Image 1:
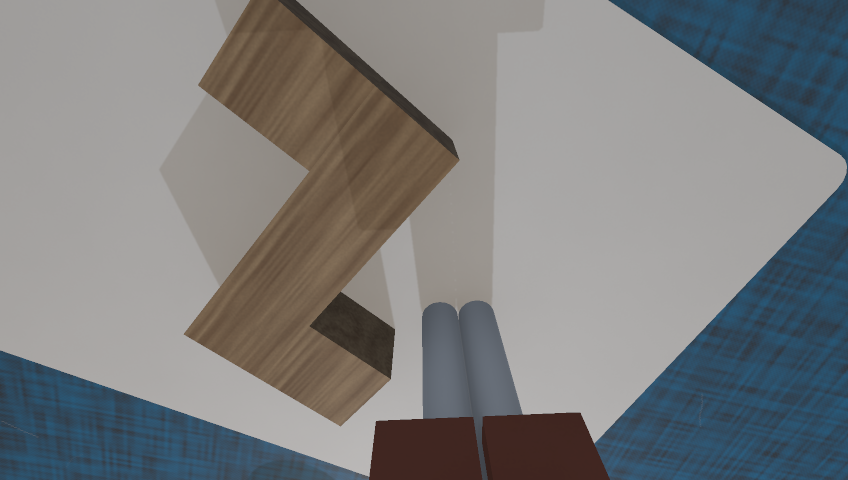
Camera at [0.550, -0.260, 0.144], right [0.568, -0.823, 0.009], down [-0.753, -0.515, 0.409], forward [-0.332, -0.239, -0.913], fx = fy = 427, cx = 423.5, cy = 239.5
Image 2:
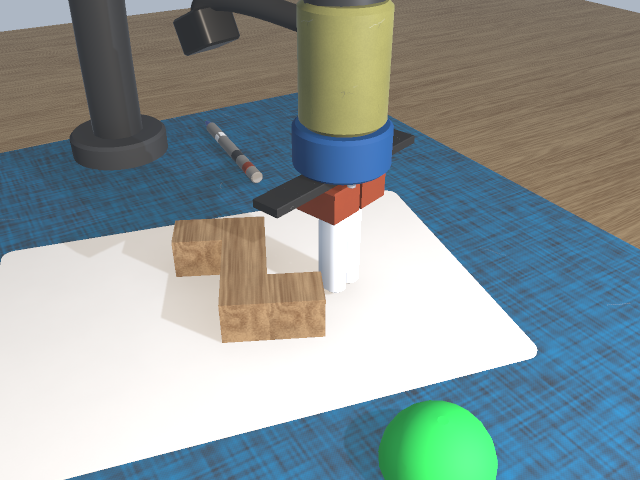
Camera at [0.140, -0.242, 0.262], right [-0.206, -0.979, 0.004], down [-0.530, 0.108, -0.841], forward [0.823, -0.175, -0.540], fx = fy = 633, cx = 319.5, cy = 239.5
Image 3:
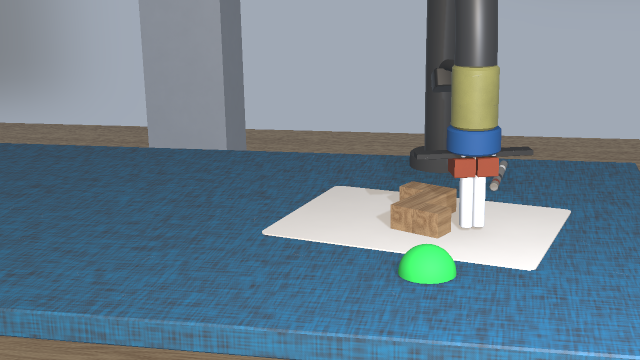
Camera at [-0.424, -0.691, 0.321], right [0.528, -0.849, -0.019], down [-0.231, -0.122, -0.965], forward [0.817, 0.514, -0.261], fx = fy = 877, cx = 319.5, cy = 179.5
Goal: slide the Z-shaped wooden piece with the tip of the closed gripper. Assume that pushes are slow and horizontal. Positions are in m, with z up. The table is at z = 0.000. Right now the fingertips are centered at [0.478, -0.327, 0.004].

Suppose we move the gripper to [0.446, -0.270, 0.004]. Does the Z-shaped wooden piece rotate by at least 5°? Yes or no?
Yes

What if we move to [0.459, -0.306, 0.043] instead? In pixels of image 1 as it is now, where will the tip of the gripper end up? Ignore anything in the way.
[375, 404]
